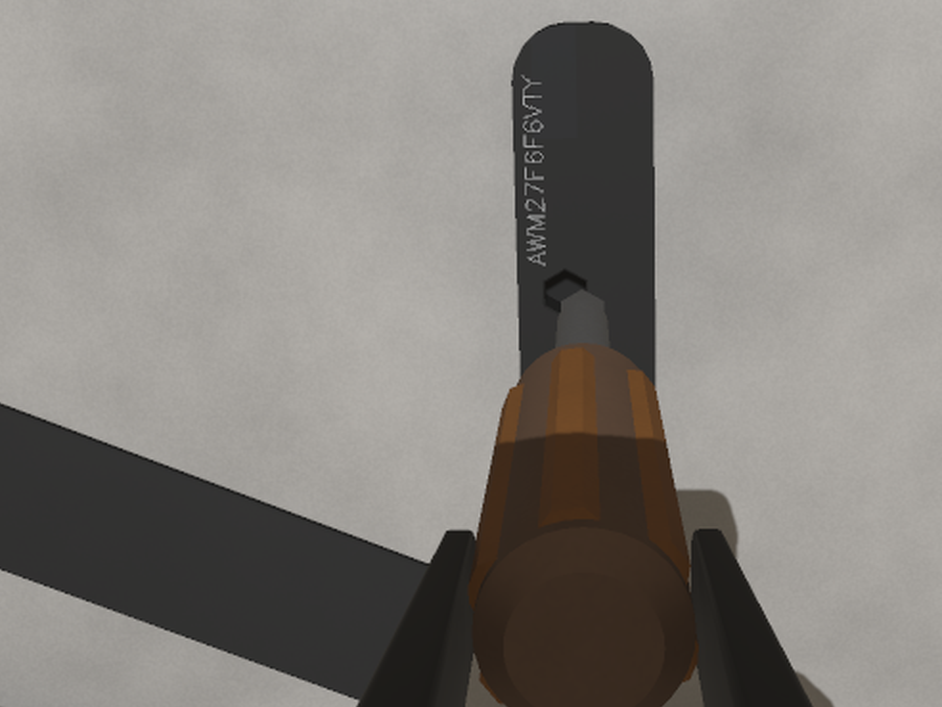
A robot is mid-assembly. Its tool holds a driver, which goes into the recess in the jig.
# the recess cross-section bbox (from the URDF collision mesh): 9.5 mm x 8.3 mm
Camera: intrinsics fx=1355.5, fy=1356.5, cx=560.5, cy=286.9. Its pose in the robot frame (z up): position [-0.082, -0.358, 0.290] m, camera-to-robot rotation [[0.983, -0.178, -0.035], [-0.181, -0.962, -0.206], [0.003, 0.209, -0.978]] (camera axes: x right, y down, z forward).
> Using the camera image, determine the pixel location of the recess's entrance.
(565, 293)
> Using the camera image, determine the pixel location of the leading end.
(582, 312)
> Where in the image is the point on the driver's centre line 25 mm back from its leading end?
(582, 344)
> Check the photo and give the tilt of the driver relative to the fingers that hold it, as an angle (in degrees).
0 deg
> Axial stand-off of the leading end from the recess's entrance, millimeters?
Unclear when looking along the axis: probably 12 to 40 mm. A look from the side would help.
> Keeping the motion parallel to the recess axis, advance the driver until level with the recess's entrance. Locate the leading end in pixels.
(580, 292)
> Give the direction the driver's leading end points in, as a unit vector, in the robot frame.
[0.02, -0.01, -1.00]
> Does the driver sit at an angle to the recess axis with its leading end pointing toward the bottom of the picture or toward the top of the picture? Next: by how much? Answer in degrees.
down, 1 deg
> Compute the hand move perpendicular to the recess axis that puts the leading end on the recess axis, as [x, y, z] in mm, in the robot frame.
[-3.0, 0.3, 0.0]
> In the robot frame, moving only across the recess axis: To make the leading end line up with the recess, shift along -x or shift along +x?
-x
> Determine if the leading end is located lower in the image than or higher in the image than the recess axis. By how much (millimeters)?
higher, 0.2 mm
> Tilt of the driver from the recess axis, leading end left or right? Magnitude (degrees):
right, 1 deg
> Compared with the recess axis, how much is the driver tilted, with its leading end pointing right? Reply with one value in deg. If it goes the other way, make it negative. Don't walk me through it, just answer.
1
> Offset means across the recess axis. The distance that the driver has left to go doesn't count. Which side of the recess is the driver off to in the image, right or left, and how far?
Right, 3.0 mm
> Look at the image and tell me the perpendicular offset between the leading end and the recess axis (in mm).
3.1 mm
